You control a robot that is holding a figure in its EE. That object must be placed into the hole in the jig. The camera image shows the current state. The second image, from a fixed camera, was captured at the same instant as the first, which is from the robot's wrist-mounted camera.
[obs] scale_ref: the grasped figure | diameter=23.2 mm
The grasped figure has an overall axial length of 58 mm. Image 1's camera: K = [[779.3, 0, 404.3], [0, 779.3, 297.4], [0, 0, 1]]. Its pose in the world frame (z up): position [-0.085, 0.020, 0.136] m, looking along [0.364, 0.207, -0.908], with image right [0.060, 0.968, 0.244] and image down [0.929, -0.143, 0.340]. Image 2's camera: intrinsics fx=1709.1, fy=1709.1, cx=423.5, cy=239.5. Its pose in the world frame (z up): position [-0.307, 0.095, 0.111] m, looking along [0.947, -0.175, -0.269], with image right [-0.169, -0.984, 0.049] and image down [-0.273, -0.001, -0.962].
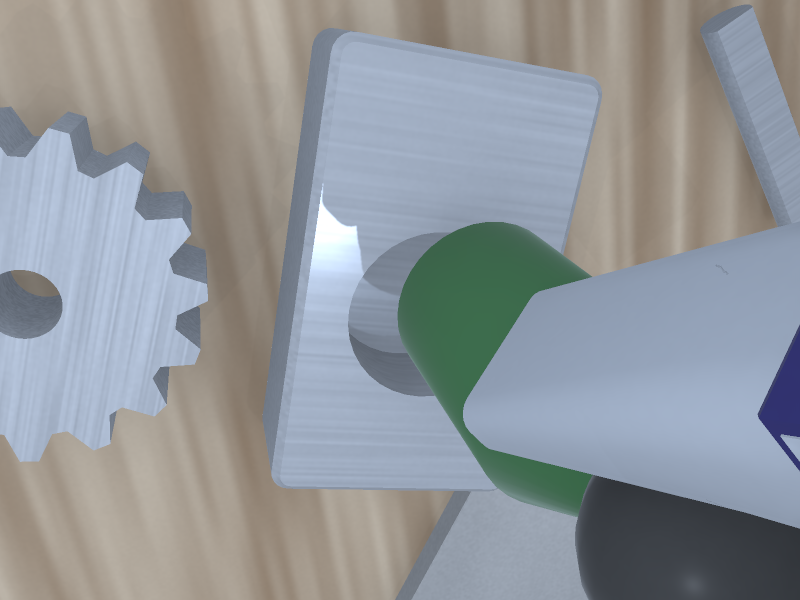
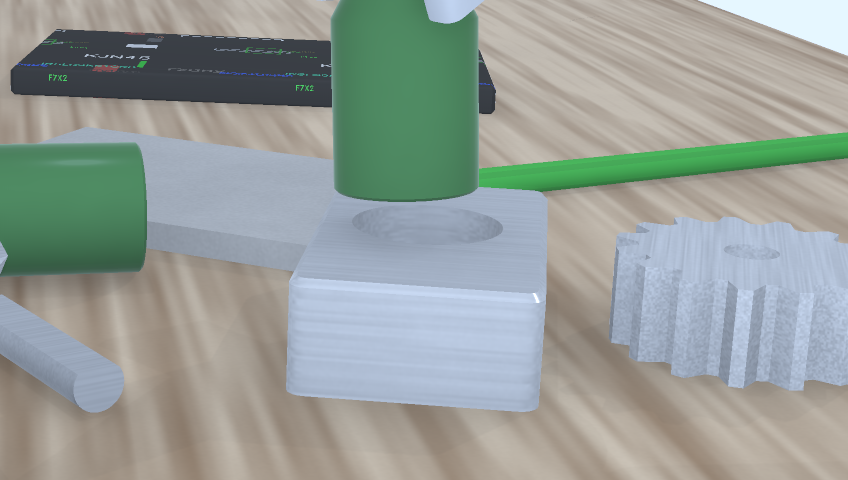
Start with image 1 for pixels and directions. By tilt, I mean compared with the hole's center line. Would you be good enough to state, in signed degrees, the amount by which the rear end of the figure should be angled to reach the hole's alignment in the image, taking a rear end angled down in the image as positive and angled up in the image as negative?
-4°
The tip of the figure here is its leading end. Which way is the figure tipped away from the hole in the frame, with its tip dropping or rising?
rising
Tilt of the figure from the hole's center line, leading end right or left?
left
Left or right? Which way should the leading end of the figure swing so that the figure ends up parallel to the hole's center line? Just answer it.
right
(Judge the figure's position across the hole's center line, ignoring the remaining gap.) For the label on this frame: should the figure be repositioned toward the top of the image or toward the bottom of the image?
Bottom
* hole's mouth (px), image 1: (434, 317)
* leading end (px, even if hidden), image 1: (480, 304)
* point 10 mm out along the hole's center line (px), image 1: (456, 345)
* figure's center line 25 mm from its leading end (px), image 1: (571, 401)
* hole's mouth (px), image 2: (427, 224)
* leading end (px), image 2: (406, 188)
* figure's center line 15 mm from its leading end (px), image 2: (405, 95)
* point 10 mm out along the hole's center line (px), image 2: (430, 164)
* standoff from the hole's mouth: 6.9 mm
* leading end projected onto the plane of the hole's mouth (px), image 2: (404, 230)
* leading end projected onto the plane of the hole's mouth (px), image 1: (464, 287)
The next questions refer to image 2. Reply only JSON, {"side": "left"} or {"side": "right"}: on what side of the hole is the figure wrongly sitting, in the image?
{"side": "left"}
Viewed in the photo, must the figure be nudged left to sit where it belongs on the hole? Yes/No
No
